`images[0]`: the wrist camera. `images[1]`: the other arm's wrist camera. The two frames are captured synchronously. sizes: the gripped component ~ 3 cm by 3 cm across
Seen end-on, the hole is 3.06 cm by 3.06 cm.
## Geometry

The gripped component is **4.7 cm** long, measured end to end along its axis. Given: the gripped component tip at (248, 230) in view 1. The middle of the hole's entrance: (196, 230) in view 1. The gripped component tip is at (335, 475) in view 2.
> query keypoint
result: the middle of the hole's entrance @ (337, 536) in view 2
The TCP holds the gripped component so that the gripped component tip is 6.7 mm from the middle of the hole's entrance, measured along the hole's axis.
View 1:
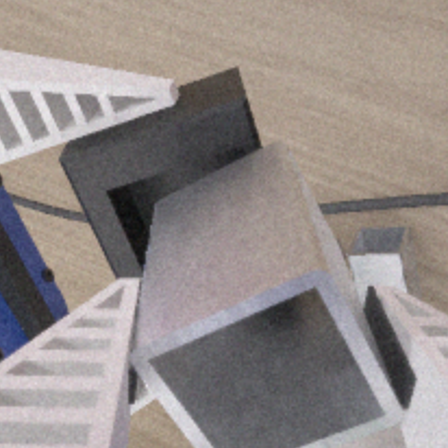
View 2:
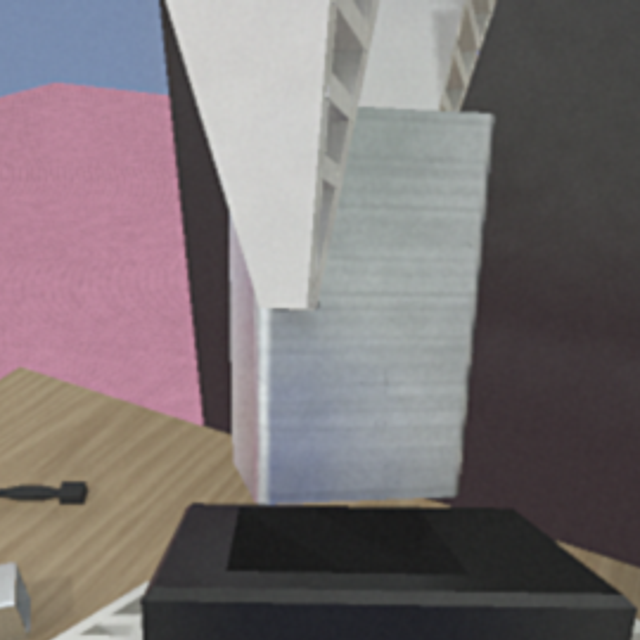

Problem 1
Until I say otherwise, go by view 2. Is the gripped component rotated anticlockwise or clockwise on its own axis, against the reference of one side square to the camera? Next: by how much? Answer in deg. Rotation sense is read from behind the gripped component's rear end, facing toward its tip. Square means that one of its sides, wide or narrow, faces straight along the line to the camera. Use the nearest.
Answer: anticlockwise, 15°

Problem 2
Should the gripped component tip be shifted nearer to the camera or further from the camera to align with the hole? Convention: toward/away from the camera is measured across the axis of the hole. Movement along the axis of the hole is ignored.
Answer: nearer

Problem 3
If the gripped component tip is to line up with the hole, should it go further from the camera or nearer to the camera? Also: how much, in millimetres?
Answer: nearer, 11 mm

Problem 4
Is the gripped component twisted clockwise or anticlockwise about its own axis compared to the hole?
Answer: anticlockwise

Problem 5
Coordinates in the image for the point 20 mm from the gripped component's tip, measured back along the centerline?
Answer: (339, 345)

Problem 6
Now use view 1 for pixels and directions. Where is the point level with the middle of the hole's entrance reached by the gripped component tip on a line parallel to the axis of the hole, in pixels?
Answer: (246, 216)

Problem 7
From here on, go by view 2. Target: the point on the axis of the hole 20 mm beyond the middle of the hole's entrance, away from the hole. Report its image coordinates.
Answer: (343, 398)

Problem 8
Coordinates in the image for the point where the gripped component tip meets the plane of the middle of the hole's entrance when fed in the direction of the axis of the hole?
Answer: (333, 515)

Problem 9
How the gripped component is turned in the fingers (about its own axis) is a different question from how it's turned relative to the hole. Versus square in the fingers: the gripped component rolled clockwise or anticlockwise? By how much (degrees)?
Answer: anticlockwise, 31°

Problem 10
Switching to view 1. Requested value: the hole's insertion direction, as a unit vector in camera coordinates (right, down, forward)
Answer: [-0.01, -0.48, 0.88]

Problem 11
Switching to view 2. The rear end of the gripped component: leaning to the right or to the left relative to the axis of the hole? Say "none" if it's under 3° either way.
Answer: none

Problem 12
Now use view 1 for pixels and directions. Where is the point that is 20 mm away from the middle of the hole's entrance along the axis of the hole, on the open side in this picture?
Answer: (197, 279)

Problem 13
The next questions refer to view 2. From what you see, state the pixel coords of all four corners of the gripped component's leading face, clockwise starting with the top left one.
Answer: (231, 458), (393, 453), (463, 496), (256, 505)

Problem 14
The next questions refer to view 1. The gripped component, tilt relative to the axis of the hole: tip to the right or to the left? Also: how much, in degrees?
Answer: right, 1°

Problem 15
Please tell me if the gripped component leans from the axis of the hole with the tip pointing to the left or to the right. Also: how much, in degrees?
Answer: right, 1°
